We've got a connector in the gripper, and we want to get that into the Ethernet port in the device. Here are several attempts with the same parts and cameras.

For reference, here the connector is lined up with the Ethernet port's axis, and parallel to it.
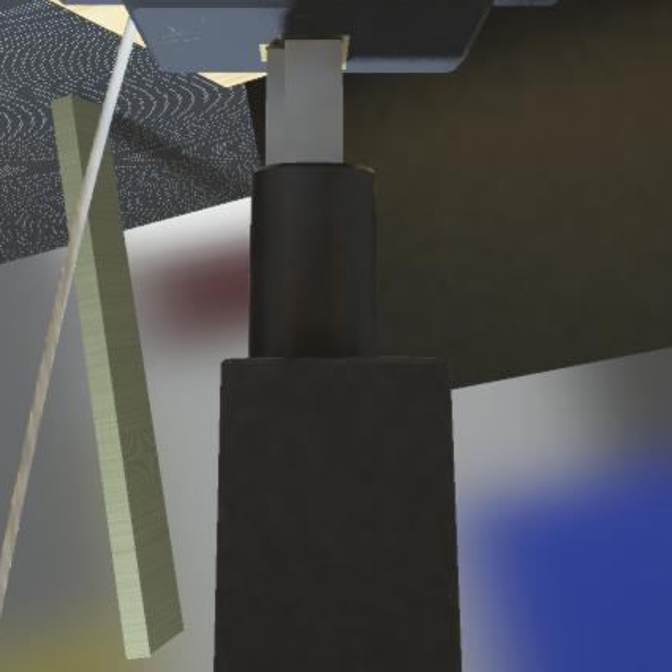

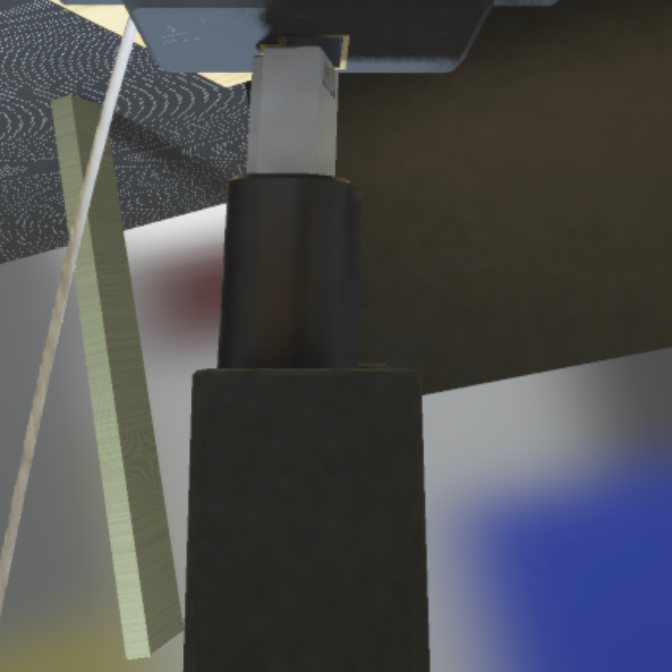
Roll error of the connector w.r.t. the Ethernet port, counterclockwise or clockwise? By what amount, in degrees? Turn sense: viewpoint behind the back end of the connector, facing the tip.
Counterclockwise, 12°
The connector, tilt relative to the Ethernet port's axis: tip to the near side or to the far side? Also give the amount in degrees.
Near side, 2°
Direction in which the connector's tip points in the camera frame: [0.04, -0.97, 0.22]
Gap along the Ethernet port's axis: 1.1 mm

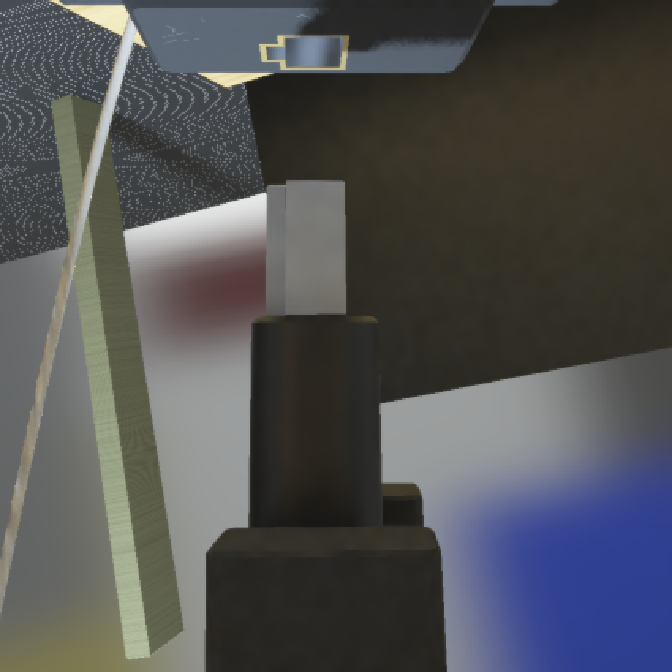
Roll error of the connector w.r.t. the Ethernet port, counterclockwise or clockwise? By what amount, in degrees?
Clockwise, 2°
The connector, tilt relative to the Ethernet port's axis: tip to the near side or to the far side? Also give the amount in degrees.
0°
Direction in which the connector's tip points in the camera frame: [0.00, -0.97, 0.26]
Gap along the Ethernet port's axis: 16.1 mm

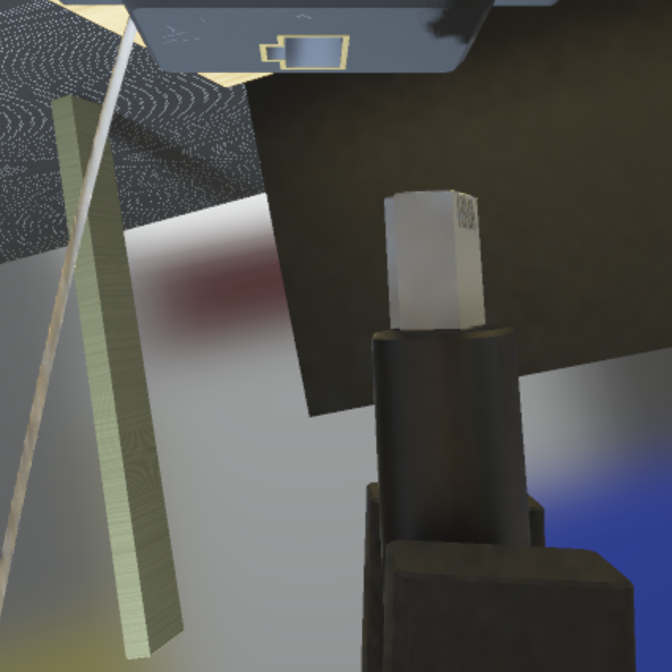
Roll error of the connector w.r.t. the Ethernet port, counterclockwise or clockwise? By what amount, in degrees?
Counterclockwise, 23°
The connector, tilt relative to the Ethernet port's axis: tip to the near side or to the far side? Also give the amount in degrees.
Near side, 4°
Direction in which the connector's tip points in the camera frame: [-0.03, -0.98, 0.20]
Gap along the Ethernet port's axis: 17.4 mm
